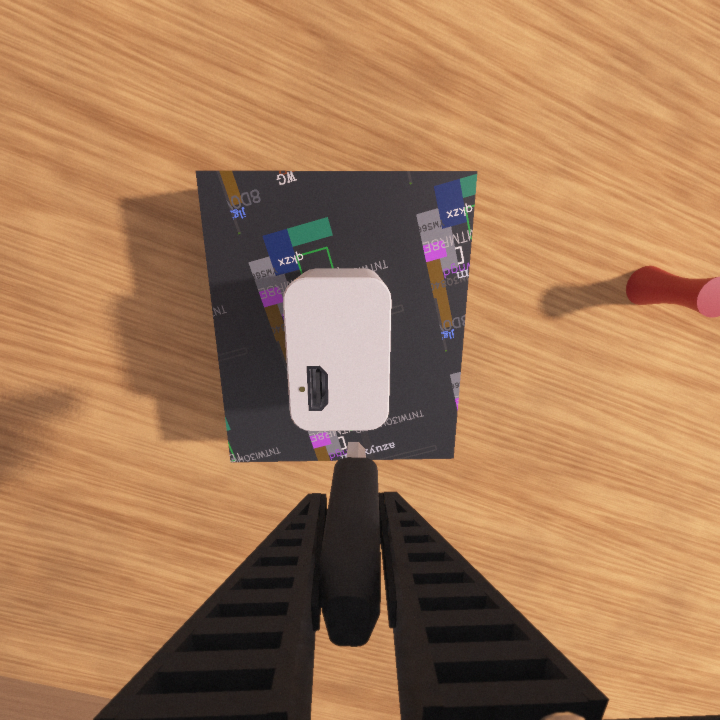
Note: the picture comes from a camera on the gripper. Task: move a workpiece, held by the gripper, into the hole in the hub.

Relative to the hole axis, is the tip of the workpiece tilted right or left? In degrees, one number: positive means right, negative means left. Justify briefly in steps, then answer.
Tip at (357, 465)
30 mm back along its center line: (352, 556)
If it were straight, that would be at (360, 556)
The difference has a component of 8.3 px left
At about 5.35 px/mm, that's 8.3 / 5.35 = 1.6 mm
Its rear end leans asin(1.6 / 30) = 3° that way, so its tip points right
Answer: 3
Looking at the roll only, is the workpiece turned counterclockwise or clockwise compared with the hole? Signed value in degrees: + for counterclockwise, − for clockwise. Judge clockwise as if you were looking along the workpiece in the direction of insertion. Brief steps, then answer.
Across its tip, its midline runs from (348, 465) to (365, 465)
Matched to the hole, that would run from (348, 465) to (365, 465)
So it's rolled about 0°
Answer: 0
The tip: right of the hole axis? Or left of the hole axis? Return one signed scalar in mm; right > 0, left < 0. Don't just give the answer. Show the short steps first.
Tip at (357, 465), hole at (317, 388)
Gap along the axis ≈ 34.2 mm
Pushed straight in, it lands at (355, 409)
Its miss has a component of 38.6 px right
Scale that way ≈ 2.92 px/mm
Offset = 38.6 / 2.92 = 13.2 mm
Answer: 13.2
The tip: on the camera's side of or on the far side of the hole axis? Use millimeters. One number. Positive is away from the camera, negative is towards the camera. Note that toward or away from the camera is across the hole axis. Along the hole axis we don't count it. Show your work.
Tip at (357, 465), hole at (317, 388)
Gap along the axis ≈ 34.2 mm
Pushed straight in, it lands at (355, 409)
Its miss has a component of 18.1 px away from the camera
Scale that way ≈ 2.69 px/mm
Offset = 18.1 / 2.69 = 6.7 mm
Answer: 6.7
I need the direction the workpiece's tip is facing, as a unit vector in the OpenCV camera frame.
[0.02, -0.30, 0.95]
